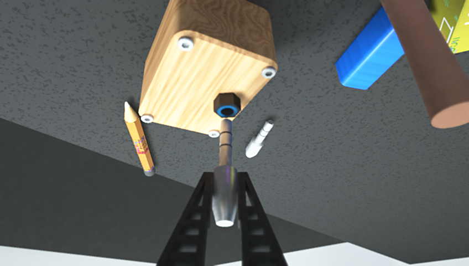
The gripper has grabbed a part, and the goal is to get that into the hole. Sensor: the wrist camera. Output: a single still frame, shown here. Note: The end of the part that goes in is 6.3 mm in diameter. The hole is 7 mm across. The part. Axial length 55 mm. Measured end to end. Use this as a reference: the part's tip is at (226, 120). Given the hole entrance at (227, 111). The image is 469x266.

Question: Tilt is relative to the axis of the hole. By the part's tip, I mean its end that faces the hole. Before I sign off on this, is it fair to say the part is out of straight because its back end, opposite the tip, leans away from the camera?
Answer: No
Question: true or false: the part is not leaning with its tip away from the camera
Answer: false
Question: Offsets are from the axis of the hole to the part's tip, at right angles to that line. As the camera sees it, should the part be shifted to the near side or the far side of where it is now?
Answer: the near side
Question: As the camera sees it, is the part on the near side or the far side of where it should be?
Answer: the far side
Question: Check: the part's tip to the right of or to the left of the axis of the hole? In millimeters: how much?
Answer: left, 0.7 mm
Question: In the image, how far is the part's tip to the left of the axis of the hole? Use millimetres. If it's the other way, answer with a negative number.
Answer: 0.7
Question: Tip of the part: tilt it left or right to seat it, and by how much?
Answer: Left by 2°
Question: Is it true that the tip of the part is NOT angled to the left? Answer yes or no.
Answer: yes
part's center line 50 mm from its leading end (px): (224, 211)
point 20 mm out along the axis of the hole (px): (228, 145)
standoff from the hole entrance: 1.8 mm
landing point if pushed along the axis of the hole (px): (226, 118)
